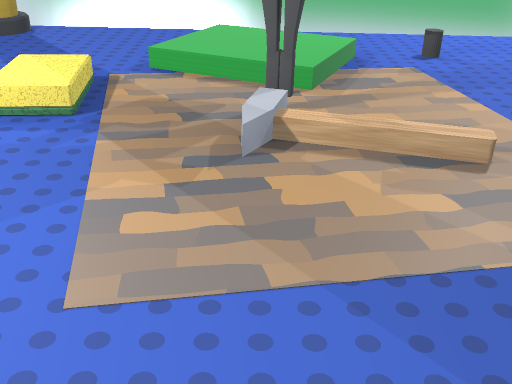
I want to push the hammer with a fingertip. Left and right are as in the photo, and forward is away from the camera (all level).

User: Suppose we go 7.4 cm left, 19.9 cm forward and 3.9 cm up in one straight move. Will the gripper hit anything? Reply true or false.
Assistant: false
